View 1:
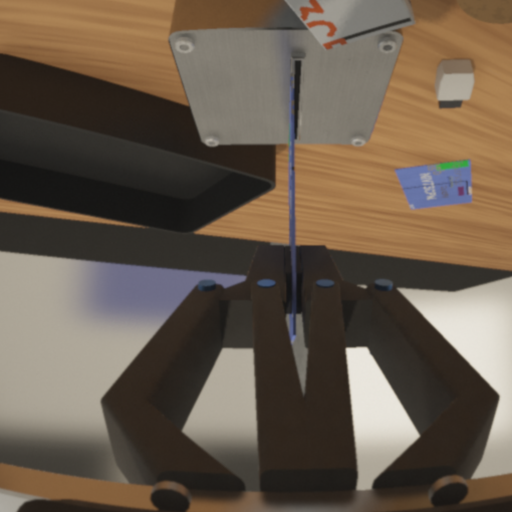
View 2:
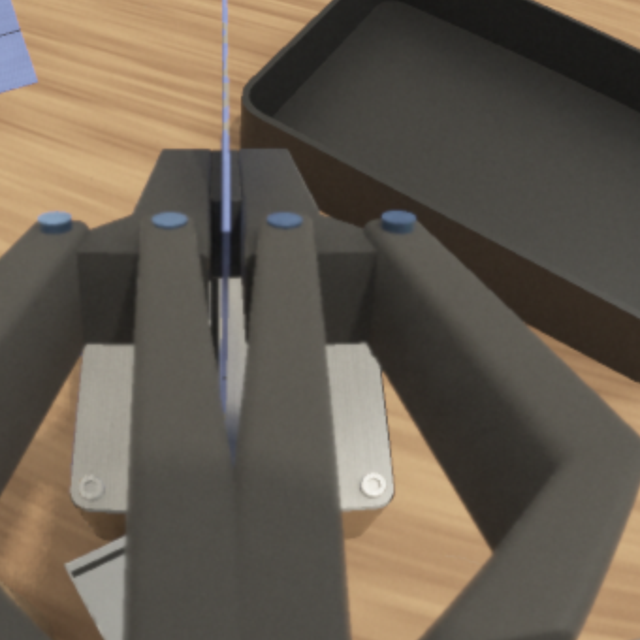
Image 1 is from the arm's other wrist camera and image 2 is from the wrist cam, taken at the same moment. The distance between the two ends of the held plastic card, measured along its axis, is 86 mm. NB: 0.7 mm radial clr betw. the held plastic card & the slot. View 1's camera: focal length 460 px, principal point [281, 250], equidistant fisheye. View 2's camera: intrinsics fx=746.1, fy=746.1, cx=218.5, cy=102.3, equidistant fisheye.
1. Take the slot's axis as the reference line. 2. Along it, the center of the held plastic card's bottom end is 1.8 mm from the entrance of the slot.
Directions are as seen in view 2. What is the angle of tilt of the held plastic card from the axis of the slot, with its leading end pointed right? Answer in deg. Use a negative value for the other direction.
0
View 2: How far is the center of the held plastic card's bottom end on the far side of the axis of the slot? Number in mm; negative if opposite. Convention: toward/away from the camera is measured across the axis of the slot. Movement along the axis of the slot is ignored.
4
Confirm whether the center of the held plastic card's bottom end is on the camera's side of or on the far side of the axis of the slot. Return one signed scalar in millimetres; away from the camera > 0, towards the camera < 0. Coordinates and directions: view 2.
4
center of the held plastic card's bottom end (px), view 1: [290, 114]
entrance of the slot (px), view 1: [296, 105]
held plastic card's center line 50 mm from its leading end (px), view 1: [291, 237]
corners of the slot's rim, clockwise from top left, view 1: [294, 60], [301, 60], [297, 139], [292, 139]
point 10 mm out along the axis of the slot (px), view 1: [296, 127]
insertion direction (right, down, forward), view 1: [0.00, -0.97, 0.26]
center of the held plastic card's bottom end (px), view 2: [223, 337]
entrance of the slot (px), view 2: [214, 354]
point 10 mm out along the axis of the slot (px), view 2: [214, 336]
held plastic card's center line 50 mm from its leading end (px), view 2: [224, 222]
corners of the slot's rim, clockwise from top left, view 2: [210, 262], [219, 262], [219, 458], [210, 458]
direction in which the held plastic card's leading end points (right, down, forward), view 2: [0.00, 0.70, 0.71]
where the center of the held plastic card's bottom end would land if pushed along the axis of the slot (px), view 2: [223, 340]
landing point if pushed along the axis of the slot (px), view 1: [290, 110]
